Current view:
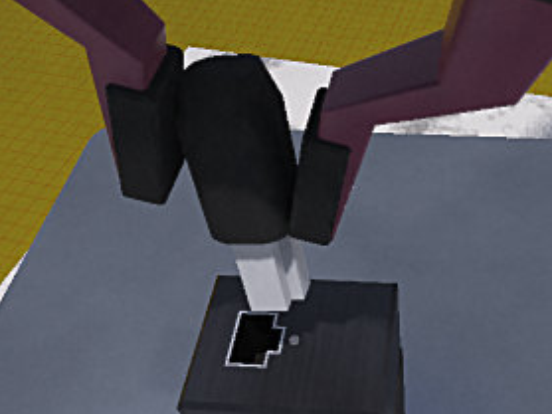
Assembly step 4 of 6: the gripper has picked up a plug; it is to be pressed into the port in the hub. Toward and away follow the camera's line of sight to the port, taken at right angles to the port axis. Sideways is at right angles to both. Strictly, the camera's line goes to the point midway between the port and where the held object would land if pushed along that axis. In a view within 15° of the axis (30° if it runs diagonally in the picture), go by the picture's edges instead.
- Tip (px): (278, 291)
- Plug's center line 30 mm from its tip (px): (236, 134)
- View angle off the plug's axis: 55.2 degrees
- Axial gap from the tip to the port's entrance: 13.0 mm
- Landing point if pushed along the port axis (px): (289, 332)

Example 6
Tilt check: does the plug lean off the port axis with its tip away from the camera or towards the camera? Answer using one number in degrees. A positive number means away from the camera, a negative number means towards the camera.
-15.0

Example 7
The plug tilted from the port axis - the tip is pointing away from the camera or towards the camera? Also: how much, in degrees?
Towards, 15.0 degrees
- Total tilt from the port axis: 15.1 degrees
